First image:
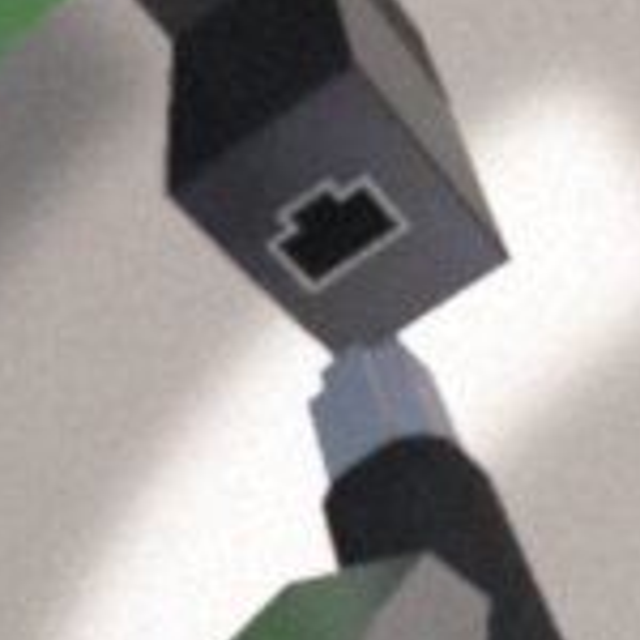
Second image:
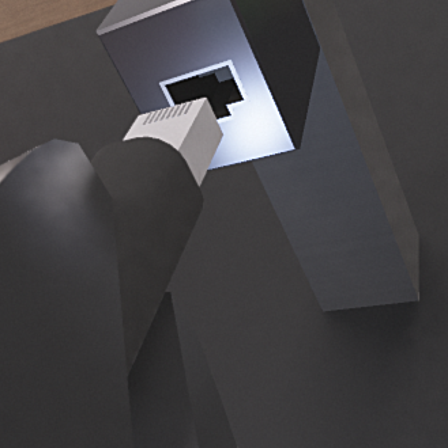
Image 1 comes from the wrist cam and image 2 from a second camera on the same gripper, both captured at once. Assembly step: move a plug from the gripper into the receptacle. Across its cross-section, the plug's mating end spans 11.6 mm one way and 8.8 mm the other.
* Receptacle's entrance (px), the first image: (337, 235)
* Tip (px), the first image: (368, 384)
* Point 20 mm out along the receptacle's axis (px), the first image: (364, 355)
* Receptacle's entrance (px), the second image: (204, 92)
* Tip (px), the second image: (181, 124)
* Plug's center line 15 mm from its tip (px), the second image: (148, 182)
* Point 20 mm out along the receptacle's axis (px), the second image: (176, 158)
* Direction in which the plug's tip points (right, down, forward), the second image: [0.38, -0.60, 0.71]
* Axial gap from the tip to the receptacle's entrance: 18 mm
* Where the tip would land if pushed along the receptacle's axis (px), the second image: (206, 65)
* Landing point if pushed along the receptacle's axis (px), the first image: (344, 273)

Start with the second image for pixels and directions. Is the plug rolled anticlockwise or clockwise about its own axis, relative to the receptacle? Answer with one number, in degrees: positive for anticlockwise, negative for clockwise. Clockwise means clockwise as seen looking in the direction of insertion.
0

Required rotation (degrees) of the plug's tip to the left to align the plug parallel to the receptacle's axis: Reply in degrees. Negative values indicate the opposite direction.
3

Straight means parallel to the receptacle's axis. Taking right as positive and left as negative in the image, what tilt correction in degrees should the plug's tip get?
-3°

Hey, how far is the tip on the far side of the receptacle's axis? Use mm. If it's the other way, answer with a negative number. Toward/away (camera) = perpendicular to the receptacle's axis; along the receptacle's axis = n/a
-5
